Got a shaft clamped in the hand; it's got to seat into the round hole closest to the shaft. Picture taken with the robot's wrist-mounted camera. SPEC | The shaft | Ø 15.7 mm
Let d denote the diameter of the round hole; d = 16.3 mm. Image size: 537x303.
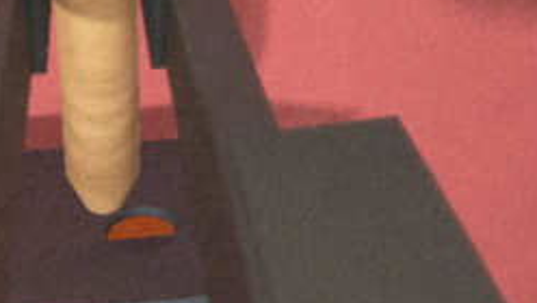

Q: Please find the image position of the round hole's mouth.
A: (141, 229)
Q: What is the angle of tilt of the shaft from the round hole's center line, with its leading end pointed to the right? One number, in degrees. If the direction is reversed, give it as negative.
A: -2
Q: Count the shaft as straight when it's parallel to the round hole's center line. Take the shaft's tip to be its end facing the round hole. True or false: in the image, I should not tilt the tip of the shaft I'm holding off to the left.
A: True
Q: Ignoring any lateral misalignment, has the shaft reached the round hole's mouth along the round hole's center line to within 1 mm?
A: No
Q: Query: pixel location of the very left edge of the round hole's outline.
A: (106, 232)
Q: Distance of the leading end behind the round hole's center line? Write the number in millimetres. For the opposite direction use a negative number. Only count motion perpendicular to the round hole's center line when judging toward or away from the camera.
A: -2.1
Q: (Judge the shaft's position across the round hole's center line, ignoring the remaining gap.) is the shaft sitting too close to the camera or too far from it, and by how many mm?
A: too close to the camera, 2.1 mm
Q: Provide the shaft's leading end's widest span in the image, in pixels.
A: 37
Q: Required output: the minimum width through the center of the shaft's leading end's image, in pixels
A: 23
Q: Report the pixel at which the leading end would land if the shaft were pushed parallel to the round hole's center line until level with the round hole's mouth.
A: (107, 238)
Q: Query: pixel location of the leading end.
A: (104, 202)
